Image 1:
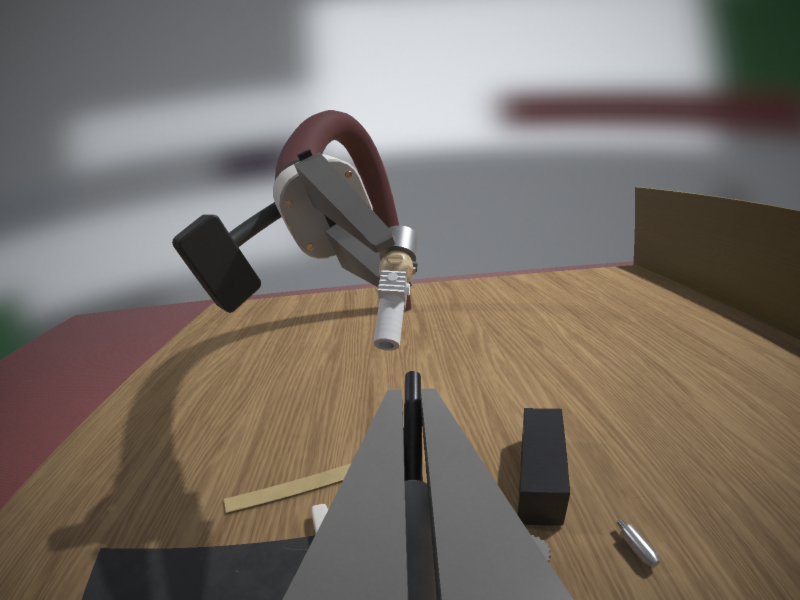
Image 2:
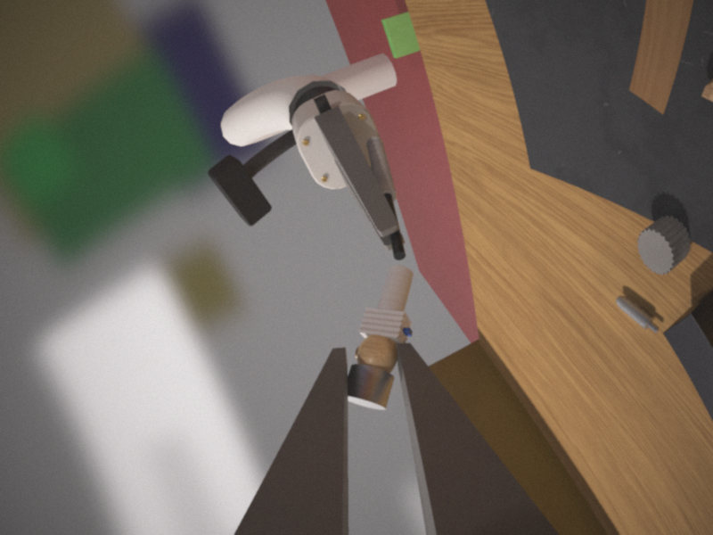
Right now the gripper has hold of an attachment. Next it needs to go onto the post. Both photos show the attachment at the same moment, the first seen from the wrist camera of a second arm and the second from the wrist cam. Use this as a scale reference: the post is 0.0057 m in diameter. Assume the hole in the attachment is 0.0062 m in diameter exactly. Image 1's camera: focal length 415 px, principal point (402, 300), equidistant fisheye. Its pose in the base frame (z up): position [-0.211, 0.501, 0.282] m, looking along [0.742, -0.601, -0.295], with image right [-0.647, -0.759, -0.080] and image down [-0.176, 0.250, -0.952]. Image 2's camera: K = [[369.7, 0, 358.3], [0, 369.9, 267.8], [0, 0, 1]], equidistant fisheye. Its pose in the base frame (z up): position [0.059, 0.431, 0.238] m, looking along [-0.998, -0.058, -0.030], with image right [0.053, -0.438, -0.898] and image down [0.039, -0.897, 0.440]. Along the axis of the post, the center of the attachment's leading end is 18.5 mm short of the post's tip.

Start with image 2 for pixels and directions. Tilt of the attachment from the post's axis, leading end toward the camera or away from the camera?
toward

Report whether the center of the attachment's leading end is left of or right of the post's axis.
left

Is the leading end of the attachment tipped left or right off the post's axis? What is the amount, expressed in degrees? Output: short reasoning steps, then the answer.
Leading end at (401, 271)
50 mm back along its center line: (367, 389)
If it were straight, that would be at (422, 383)
The difference has a component of 57.3 px left
At about 2.9 px/mm, that's 57.3 / 2.9 = 19.8 mm
Its rear end leans asin(19.8 / 50) = 23° that way, so its leading end points right
Answer: right, 23°

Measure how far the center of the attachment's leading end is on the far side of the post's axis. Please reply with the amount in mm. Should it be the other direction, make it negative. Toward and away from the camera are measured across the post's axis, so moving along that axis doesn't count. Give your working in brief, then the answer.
Image 2: leading end at (401, 271), post at (399, 256)
Image 1: leading end at (386, 345), post at (412, 376)
Let g be the gap along the axis, d the offset away from image 2's camera, and s the offset to the right in image 2
s ≈ -0.7 mm
In image 2 it looks 6.4 mm out along the axis: 0.73 g + 0.68 d = 6.4
In image 1 it looks -10.3 mm across the axis (right is positive): 0.99 d + 0.14 s = -10.3
Solving: g = 18.4 mm, d = -10.3 mm
Answer: -10.3

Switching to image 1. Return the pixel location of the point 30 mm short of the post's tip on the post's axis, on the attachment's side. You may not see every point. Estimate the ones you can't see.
(412, 325)

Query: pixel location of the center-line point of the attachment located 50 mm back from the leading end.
(399, 246)

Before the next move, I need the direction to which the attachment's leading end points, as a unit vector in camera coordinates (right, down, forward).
[-0.10, 0.84, -0.53]

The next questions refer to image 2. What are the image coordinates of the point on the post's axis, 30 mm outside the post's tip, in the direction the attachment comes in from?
(410, 308)

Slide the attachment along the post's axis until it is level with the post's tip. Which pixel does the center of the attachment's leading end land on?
(395, 240)

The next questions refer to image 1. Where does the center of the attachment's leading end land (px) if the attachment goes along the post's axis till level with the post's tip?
(383, 378)
